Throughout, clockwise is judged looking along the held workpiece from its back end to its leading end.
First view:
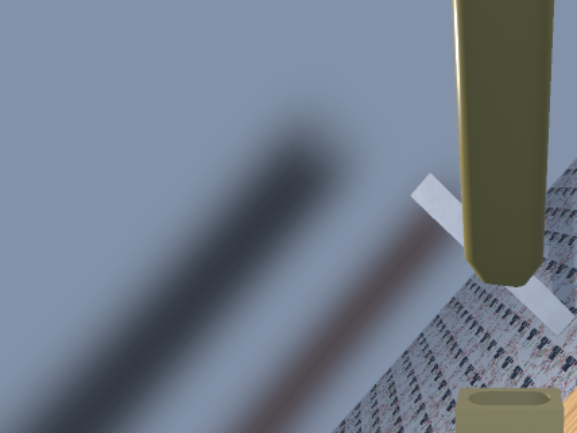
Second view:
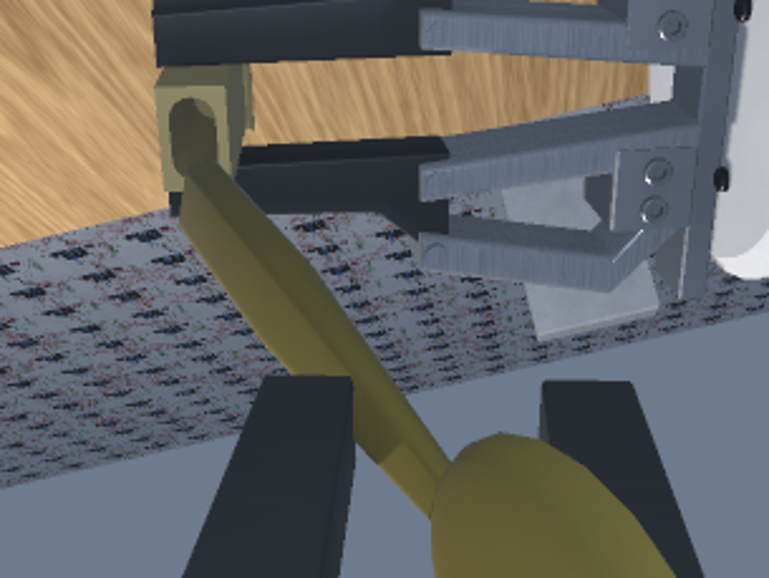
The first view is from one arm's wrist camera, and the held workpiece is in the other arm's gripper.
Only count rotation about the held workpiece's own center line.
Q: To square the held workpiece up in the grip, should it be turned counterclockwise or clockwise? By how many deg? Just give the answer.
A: counterclockwise, 13°

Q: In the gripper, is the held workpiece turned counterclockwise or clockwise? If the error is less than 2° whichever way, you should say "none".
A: clockwise

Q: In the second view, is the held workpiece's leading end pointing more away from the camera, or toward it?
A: away
